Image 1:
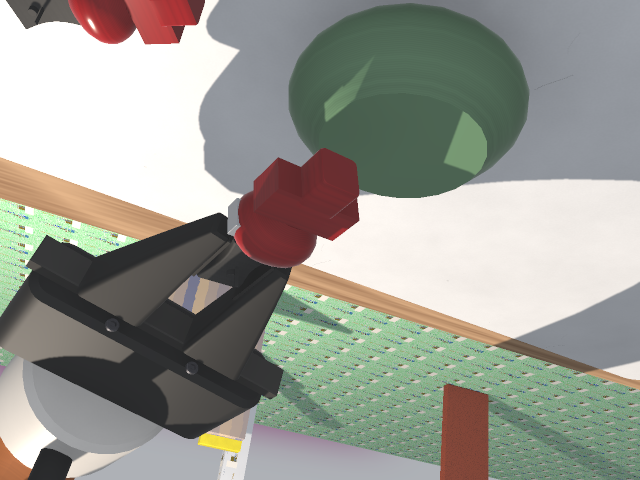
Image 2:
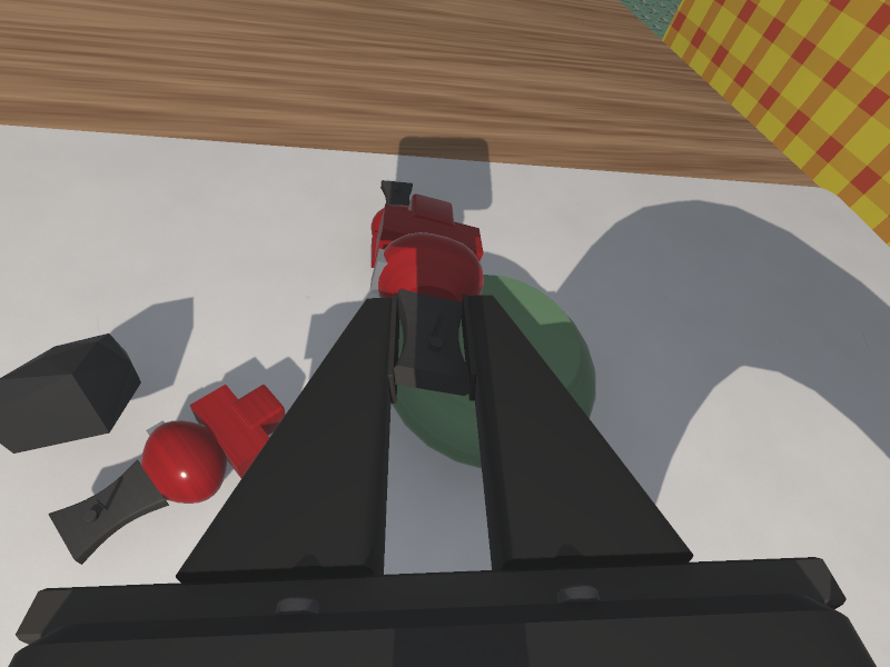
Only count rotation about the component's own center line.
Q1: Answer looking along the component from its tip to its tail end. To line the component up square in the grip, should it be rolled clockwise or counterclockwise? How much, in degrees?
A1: Clockwise, 17°

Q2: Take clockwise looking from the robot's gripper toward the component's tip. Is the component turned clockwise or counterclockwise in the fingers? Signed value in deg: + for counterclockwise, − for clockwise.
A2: -17

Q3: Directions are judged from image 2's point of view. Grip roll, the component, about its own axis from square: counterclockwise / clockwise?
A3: Clockwise

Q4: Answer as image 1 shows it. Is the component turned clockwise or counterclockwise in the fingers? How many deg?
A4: Counterclockwise, 17°
